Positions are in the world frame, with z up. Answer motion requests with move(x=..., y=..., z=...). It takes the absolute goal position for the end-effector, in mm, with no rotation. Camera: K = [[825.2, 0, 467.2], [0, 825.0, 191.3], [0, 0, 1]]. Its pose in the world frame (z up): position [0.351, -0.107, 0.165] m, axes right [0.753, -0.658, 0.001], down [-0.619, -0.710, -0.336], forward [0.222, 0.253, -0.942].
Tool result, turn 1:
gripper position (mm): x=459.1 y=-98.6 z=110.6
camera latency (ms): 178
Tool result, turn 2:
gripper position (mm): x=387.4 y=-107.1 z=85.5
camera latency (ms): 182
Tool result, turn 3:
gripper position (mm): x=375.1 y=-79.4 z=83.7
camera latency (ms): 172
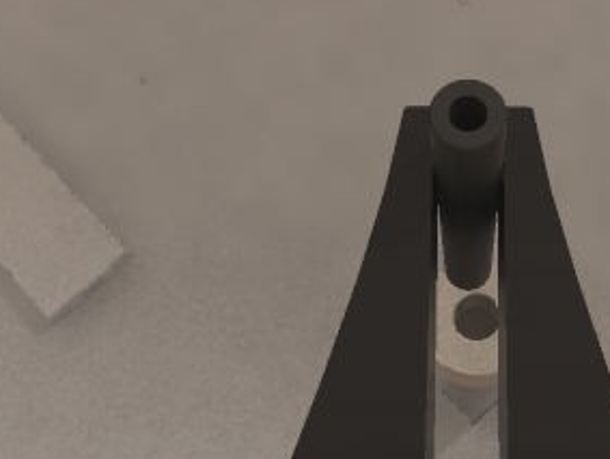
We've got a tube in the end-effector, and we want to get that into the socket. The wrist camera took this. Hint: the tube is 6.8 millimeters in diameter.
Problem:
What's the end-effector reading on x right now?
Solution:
375.1
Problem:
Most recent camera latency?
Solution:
172 ms
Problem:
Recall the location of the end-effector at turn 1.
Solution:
x=459.1 y=-98.6 z=110.6
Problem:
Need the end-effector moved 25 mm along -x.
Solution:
move(x=350.1, y=-79.4, z=83.7)
